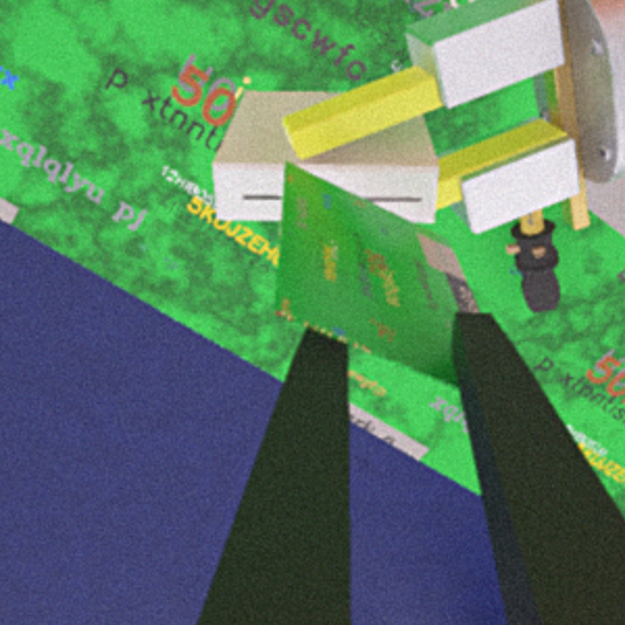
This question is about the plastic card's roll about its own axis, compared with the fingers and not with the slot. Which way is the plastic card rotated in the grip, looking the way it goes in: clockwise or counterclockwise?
clockwise
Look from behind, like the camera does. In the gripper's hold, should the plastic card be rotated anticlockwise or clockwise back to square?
It should be rotated anticlockwise by 27 degrees.
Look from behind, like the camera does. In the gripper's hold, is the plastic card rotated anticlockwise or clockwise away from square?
It's rotated clockwise by 27 degrees.
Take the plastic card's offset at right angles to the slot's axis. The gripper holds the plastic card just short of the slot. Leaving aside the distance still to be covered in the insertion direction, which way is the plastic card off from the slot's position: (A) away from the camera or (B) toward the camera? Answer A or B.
B
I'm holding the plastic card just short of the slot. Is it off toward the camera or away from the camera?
It's off toward the camera.
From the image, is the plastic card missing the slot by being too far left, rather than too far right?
No
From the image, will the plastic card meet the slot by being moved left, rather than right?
Yes
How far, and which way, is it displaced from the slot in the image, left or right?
10.8 mm right
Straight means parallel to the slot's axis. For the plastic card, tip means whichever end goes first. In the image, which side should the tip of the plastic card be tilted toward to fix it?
Right
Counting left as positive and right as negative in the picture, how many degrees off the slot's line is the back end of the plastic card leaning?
-3°
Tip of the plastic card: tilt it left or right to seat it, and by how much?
Right by 3°
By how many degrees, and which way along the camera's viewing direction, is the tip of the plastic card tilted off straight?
3° away from the camera
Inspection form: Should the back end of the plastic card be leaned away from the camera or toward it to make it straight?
The back end should be leaned 3° away from the camera.
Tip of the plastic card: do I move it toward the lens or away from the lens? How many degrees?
Toward the lens, 3°
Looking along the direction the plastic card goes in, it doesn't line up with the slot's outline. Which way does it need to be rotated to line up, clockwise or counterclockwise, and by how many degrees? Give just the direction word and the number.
counterclockwise 27
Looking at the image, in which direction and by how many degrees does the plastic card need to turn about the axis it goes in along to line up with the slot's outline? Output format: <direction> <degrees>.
counterclockwise 27
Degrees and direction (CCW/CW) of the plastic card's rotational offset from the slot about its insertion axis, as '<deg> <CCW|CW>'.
27 CW
